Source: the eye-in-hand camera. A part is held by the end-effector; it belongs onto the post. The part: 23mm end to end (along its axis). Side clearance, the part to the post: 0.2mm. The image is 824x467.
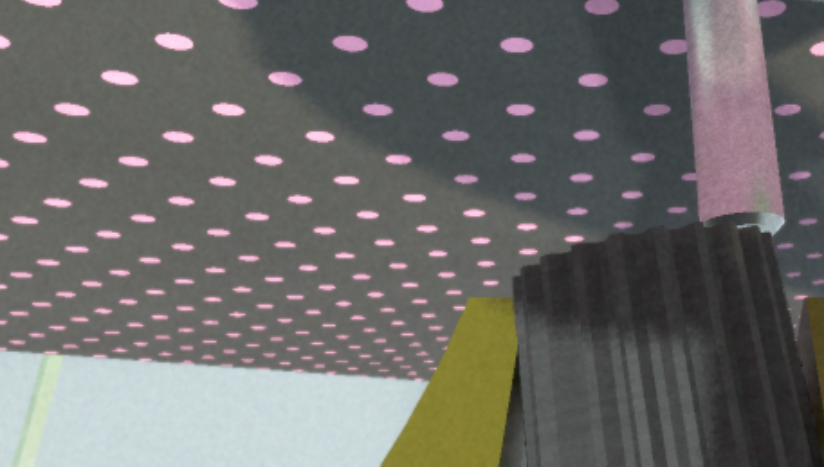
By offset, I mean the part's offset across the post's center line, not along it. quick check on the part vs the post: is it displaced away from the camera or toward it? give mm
toward the camera, 7 mm
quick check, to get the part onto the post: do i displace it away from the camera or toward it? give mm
away from the camera, 7 mm
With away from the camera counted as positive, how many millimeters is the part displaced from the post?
-7 mm
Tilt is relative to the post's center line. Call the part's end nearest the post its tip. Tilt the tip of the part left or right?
Right
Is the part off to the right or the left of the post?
It's off to the left.
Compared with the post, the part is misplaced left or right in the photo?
Left
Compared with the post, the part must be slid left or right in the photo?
Right
